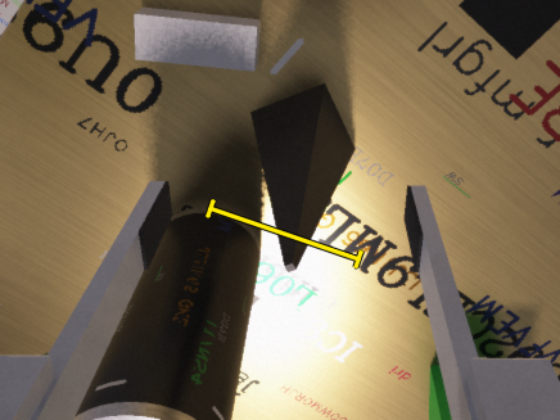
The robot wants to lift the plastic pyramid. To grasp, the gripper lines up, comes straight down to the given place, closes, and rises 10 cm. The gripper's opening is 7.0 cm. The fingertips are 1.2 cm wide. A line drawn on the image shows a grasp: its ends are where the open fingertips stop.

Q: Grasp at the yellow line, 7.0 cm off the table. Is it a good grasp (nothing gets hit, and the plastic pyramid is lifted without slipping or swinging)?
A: No.
